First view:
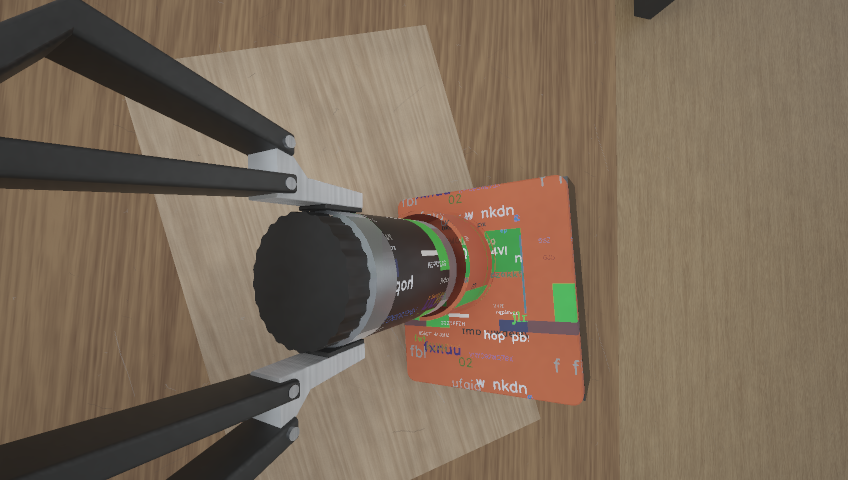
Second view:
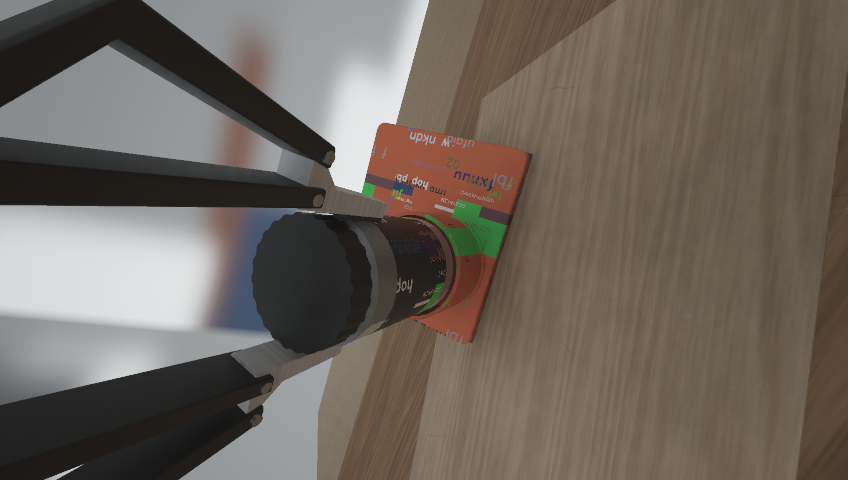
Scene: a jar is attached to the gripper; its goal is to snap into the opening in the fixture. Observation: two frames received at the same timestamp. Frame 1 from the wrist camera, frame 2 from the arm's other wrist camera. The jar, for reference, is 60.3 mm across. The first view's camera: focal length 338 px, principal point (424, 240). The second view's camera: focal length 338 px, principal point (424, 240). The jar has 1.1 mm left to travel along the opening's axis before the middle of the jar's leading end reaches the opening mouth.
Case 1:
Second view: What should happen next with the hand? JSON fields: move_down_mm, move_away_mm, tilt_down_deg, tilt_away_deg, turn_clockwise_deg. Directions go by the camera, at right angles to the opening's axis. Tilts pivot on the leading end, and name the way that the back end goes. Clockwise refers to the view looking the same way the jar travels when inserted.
{"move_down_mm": 0.4, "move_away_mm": 2.2, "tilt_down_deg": 0, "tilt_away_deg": 0, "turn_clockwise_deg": 0}
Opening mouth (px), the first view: (418, 265)
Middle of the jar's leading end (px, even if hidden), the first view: (415, 267)
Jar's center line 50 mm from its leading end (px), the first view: (364, 273)
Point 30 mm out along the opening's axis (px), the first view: (391, 268)
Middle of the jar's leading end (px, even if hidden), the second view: (411, 264)
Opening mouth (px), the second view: (409, 265)
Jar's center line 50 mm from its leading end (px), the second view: (362, 272)
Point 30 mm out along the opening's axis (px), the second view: (382, 269)
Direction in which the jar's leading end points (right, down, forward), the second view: [0.47, -0.02, 0.88]
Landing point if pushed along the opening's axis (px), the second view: (412, 264)
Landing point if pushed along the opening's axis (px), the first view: (415, 267)
